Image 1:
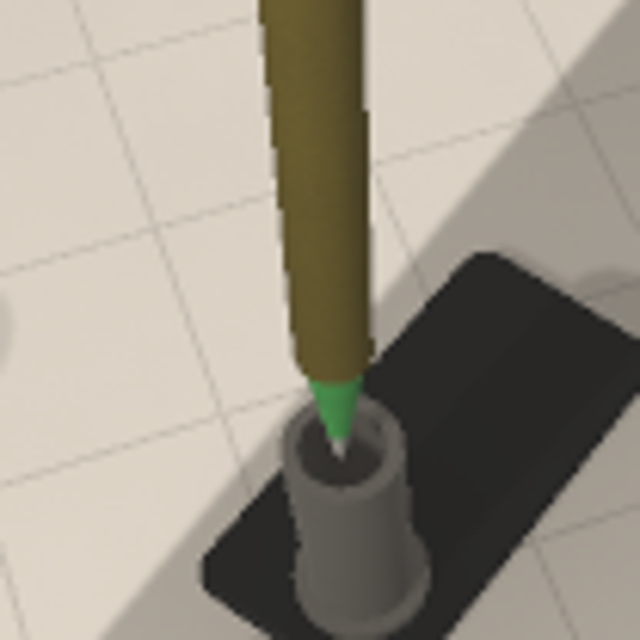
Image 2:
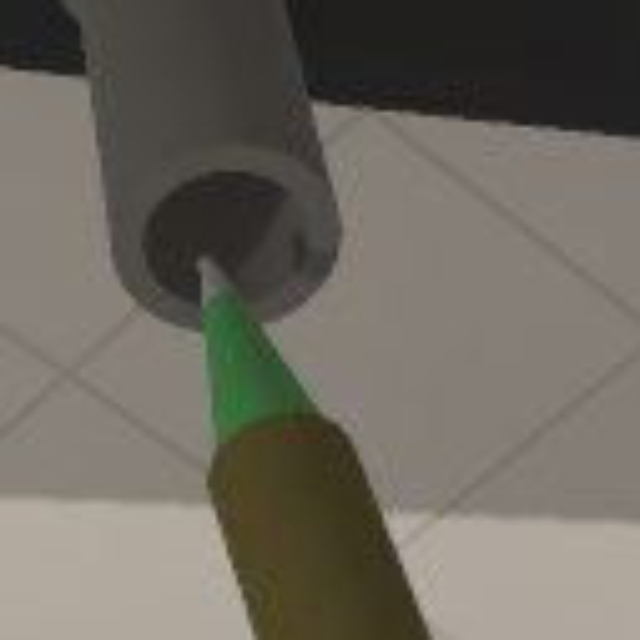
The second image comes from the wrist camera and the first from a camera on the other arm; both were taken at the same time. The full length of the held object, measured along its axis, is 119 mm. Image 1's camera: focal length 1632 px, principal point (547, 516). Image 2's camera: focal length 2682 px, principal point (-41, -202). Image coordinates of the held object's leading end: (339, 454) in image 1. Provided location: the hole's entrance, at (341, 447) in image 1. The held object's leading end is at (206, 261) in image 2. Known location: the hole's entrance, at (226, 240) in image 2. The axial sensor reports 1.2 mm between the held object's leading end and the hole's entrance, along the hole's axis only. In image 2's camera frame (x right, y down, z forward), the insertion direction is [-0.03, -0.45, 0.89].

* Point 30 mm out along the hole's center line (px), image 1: (319, 304)
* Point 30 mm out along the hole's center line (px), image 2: (296, 593)
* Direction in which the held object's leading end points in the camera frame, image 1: [-0.07, 0.51, 0.86]
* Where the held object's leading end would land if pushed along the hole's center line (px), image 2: (204, 249)
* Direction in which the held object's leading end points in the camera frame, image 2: [-0.13, -0.44, 0.89]
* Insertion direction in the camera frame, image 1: [-0.04, 0.43, 0.90]
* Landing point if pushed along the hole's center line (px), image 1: (340, 459)
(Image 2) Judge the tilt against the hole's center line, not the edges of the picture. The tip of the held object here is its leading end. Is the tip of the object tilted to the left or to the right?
The tip is tilted to the left.
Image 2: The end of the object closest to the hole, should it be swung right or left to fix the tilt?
It should be swung right.
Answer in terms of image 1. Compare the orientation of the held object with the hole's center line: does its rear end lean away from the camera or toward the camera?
Away
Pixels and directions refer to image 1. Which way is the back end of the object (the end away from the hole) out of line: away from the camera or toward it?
Away from the camera
